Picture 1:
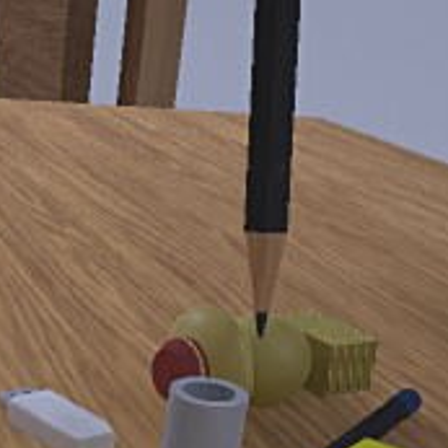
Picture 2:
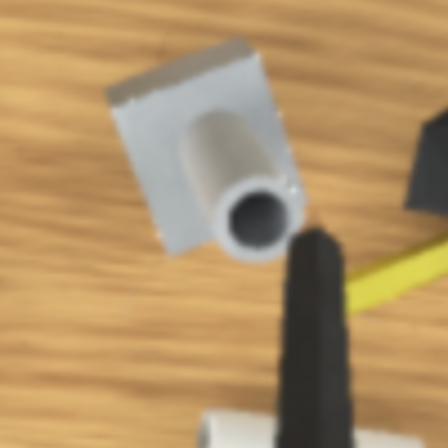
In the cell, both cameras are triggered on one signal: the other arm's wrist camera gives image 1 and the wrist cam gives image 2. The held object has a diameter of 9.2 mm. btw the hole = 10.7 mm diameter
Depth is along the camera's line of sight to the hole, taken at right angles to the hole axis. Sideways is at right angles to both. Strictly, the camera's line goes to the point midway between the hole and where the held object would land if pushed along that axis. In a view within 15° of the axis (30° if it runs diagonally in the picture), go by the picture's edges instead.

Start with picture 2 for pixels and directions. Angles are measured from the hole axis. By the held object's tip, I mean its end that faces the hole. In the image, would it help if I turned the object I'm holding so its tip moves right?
No

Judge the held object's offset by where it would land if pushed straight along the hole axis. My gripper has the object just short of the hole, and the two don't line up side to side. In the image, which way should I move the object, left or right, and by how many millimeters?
Left, 8.2 mm

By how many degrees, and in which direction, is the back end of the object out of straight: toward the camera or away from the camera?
7.6°, toward the camera

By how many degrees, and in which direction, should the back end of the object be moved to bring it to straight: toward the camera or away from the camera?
7.6°, away from the camera

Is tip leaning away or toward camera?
away
